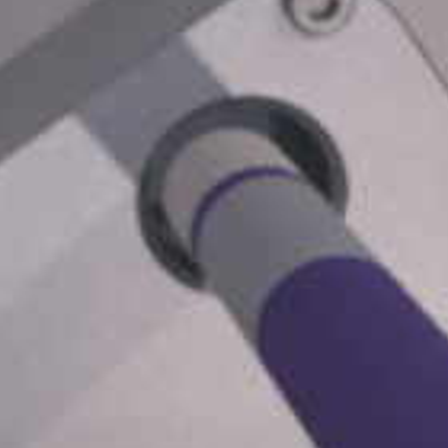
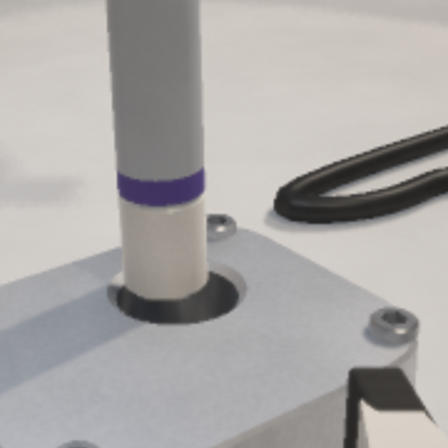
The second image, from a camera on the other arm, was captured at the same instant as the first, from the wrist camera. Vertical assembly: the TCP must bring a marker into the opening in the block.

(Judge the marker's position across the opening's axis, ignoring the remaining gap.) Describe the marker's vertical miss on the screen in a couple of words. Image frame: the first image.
Too far up

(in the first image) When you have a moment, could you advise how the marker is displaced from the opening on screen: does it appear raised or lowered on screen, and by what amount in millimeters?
Raised, 1 mm

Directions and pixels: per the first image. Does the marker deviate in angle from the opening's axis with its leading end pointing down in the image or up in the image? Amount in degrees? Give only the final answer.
0°

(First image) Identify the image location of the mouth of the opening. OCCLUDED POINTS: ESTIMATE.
(242, 198)

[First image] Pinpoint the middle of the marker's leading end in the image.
(225, 188)

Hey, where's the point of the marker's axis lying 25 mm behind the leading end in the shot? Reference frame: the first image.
(283, 264)

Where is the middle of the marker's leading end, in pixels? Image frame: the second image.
(165, 284)

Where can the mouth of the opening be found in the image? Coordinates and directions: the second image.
(176, 288)

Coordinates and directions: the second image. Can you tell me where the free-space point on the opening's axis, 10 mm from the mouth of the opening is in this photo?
(174, 224)

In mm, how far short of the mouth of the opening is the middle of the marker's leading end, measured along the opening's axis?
0 mm

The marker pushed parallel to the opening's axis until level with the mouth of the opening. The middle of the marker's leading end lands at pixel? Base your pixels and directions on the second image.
(165, 285)

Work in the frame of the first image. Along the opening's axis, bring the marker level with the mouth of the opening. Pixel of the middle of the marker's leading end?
(225, 188)
